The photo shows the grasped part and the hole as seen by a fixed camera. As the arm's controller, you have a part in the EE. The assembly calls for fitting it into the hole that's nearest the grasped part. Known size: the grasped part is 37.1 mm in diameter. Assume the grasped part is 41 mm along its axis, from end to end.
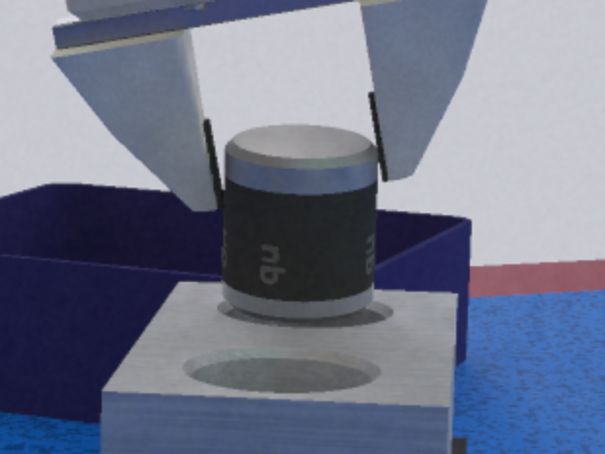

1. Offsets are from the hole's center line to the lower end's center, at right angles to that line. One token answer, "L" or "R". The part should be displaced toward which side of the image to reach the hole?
R

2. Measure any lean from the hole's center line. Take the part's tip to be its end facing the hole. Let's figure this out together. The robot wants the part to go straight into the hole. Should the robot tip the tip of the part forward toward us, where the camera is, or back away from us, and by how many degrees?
Forward toward us, 7 degrees.

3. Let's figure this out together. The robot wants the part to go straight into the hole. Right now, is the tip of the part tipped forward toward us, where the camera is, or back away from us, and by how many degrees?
Back away from us, 7 degrees.

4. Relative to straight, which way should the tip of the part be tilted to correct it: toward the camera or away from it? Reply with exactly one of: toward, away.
toward
